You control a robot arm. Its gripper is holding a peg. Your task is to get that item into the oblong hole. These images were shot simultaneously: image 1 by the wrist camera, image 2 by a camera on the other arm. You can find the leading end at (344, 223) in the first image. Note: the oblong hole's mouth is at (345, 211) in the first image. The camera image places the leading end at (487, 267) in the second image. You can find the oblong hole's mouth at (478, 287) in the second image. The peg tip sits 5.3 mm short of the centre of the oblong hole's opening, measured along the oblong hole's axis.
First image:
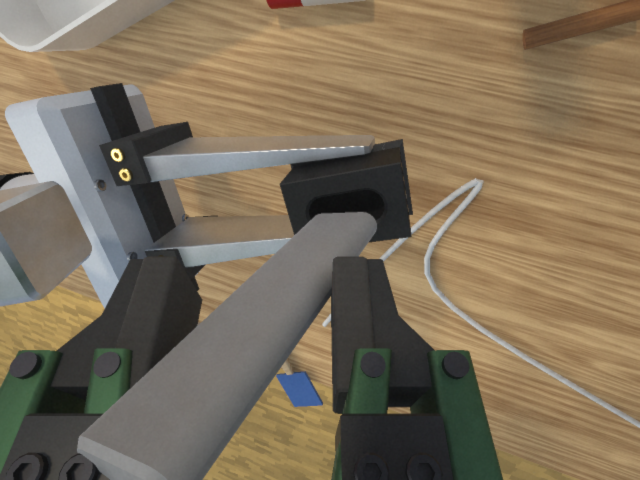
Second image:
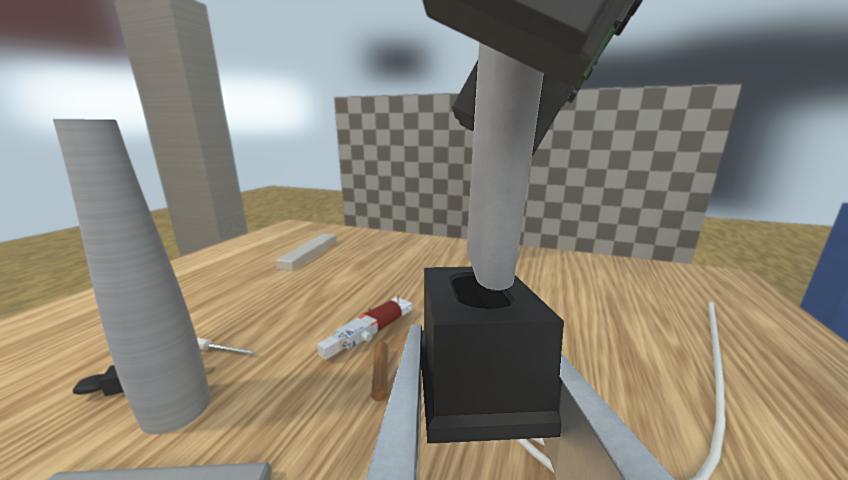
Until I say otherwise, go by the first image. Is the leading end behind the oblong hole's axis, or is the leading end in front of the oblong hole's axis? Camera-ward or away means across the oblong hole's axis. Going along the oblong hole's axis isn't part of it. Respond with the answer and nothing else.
behind
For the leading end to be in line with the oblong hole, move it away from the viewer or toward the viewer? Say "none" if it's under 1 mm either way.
toward
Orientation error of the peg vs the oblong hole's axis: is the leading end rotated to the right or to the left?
right
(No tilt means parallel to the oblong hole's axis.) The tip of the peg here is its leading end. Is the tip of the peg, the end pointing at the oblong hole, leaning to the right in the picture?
Yes
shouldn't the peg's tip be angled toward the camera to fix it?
no
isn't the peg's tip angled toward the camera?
yes
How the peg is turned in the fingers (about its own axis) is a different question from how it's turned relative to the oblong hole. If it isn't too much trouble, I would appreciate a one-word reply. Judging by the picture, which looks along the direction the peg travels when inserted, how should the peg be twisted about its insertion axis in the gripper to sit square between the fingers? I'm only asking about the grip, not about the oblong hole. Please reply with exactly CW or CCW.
CW
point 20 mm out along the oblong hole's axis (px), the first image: (338, 237)
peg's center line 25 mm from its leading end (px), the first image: (310, 262)
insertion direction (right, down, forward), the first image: [0.17, -0.44, 0.88]
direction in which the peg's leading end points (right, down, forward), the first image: [0.43, -0.45, 0.78]
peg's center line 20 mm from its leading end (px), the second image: (495, 192)
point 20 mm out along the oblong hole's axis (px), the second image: (480, 209)
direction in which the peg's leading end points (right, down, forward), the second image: [0.00, 0.88, 0.47]
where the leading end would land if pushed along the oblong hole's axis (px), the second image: (487, 287)
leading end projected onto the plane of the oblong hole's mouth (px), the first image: (346, 217)
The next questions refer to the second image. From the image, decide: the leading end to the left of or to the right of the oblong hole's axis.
right
